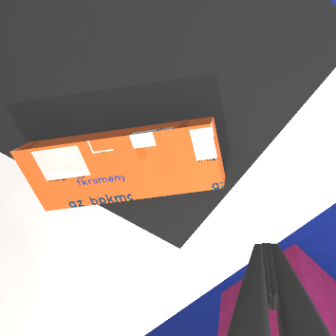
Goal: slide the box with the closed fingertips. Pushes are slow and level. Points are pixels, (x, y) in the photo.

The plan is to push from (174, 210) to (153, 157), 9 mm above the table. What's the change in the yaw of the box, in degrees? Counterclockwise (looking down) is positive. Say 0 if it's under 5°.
22
